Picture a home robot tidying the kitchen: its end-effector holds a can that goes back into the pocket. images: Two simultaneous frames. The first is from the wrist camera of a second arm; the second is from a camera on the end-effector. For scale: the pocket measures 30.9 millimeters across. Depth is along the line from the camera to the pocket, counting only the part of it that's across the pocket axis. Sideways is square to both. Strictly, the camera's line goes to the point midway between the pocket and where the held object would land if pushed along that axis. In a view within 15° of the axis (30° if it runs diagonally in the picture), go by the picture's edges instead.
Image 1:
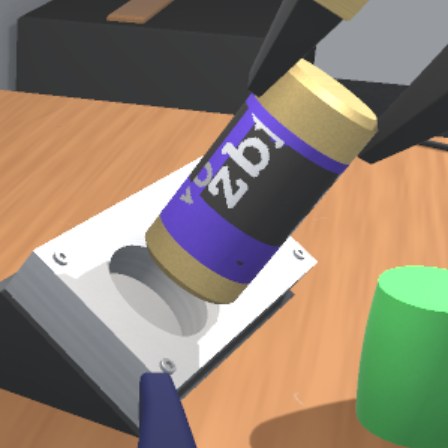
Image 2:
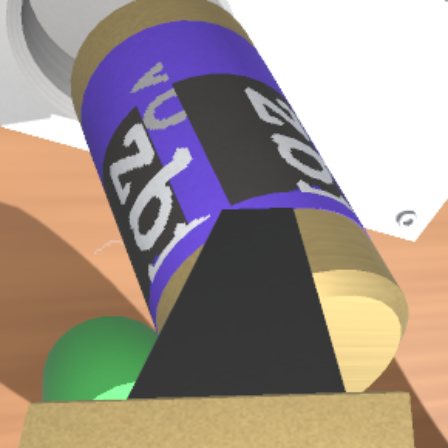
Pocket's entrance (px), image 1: [163, 284]
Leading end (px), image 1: [186, 270]
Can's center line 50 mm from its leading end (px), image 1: [306, 121]
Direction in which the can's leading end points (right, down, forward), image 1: [-0.54, 0.74, 0.41]
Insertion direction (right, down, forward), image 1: [-0.48, 0.63, 0.61]
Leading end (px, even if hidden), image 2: [164, 78]
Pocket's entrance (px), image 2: [126, 41]
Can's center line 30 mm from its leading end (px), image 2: [224, 203]
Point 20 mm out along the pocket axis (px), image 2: [129, 121]
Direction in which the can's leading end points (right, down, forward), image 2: [-0.40, -0.77, 0.49]
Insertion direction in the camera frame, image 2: [-0.18, -0.80, 0.56]
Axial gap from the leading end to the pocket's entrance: 0.4 cm
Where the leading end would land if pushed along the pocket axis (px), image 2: [163, 63]
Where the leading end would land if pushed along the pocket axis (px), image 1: [177, 280]

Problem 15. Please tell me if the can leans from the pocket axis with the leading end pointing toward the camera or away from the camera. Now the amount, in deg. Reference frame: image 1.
Toward, 13°

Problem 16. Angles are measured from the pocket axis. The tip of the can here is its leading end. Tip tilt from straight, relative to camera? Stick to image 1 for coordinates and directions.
13° toward the camera.

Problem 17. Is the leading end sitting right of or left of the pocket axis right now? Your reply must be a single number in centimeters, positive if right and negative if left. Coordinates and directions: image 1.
0.2

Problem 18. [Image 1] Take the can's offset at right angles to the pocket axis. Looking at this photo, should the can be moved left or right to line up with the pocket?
It should be moved left.

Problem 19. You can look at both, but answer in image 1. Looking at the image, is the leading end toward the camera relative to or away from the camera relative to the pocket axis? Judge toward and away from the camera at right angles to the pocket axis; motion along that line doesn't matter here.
Away
